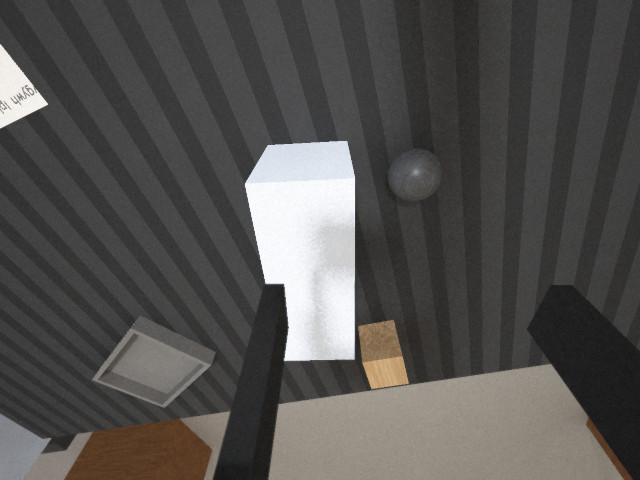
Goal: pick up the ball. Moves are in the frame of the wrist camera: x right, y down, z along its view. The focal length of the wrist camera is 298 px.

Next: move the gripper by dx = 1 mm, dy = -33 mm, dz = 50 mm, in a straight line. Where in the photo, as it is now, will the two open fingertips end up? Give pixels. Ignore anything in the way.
(300, 218) and (465, 218)

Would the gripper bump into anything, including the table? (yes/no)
no

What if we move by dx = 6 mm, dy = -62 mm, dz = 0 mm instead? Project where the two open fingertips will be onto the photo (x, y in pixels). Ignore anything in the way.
(303, 120) and (552, 118)

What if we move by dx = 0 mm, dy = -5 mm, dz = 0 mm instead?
(287, 288) and (535, 289)

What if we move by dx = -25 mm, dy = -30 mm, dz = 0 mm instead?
(214, 216) and (461, 215)
